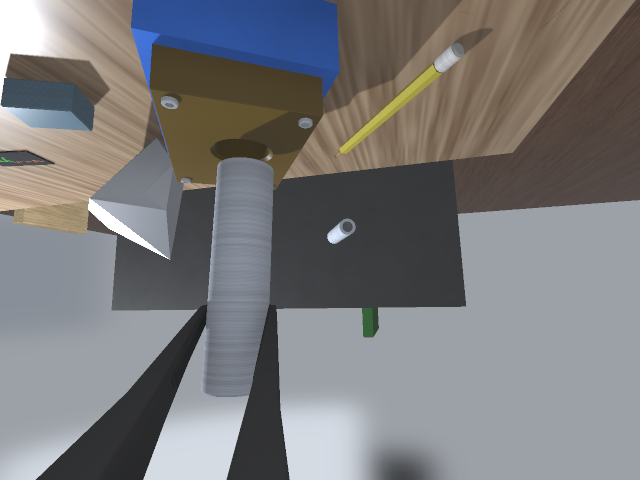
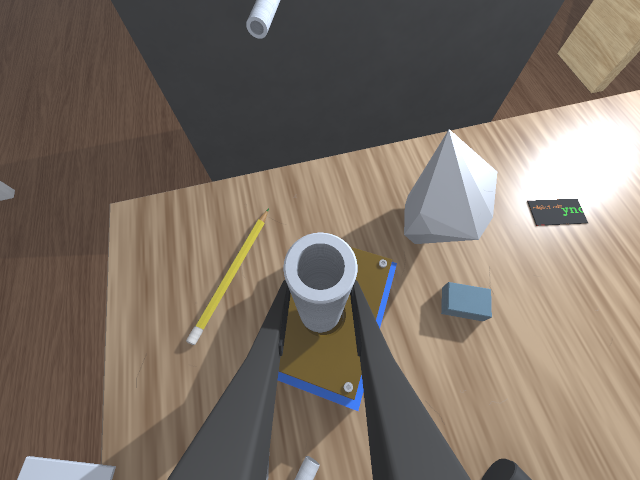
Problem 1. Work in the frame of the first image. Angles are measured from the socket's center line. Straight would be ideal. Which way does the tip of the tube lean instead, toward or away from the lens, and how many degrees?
Away from the lens, 3°
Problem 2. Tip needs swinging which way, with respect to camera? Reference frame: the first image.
Toward the camera.
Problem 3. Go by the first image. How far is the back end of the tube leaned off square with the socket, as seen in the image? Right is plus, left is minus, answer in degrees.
-2°
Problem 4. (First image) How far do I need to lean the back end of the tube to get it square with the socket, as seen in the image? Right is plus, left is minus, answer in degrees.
2°
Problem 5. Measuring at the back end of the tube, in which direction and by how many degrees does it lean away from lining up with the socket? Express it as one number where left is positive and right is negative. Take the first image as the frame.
+2°
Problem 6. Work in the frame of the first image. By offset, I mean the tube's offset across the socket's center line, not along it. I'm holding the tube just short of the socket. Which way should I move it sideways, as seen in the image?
Left.
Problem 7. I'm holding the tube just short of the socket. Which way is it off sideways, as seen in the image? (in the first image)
Right.
